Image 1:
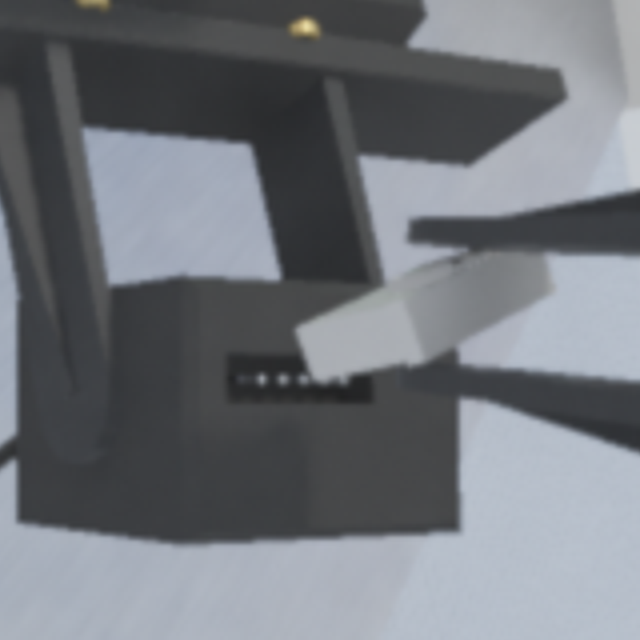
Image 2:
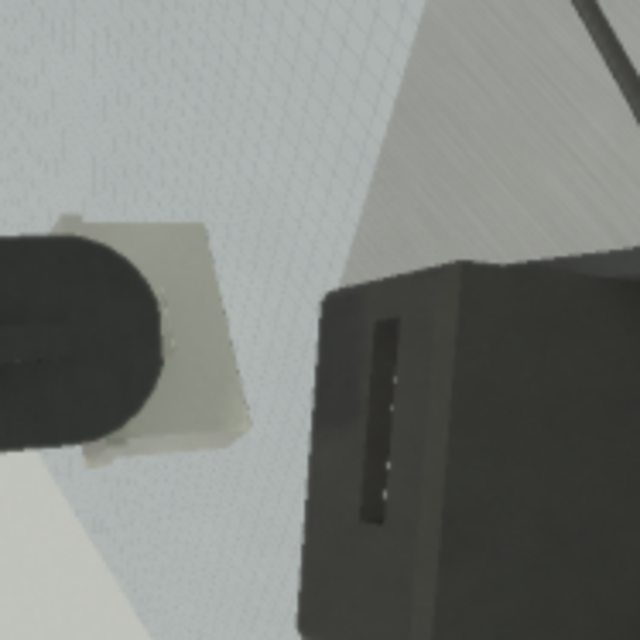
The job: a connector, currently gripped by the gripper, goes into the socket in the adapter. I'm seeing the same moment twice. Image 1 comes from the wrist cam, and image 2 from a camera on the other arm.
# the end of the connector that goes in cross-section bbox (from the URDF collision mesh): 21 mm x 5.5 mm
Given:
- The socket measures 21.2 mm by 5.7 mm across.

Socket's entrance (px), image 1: (301, 378)
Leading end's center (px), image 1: (367, 323)
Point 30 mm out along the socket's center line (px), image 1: (486, 372)
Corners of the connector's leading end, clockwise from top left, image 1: (293, 329), (419, 270), (436, 318), (312, 381)
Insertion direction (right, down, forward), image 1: [-0.47, 0.05, 0.88]
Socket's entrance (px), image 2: (379, 421)
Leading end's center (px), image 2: (217, 335)
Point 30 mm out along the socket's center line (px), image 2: (99, 398)
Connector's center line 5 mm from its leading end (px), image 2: (170, 337)
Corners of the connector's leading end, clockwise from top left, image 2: (206, 222), (254, 428), (228, 448), (183, 248)
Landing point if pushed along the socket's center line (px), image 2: (407, 353)
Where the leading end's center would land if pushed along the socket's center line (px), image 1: (253, 333)
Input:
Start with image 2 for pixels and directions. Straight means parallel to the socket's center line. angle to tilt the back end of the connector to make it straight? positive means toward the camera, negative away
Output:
-8.2°
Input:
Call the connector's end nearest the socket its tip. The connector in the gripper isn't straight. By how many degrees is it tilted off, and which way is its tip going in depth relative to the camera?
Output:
8.2°, tip away from the camera
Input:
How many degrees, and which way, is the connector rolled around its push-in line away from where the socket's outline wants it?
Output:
20.2° counterclockwise.
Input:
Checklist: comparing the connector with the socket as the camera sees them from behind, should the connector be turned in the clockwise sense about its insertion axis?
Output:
Yes
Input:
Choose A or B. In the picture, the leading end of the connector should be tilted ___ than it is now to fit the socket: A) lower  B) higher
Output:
A
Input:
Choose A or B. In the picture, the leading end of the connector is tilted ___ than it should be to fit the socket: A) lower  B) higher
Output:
B
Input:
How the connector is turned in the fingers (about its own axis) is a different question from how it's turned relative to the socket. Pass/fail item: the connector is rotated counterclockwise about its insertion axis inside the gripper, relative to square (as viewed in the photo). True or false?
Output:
True
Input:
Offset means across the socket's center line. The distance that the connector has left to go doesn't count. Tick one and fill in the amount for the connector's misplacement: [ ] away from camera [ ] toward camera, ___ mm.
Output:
Toward camera, 4.6 mm
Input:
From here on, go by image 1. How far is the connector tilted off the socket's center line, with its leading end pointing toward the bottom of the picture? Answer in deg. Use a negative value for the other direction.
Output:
+7.0
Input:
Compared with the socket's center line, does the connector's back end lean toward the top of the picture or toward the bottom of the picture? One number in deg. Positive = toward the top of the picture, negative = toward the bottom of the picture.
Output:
+7.0
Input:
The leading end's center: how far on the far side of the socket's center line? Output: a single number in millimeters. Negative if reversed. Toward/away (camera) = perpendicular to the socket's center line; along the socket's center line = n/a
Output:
-6.4
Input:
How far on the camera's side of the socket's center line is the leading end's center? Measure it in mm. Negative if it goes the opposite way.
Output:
+6.4
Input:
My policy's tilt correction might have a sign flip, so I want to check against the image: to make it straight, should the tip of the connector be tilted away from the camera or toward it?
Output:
The tip should be tilted away from the camera.
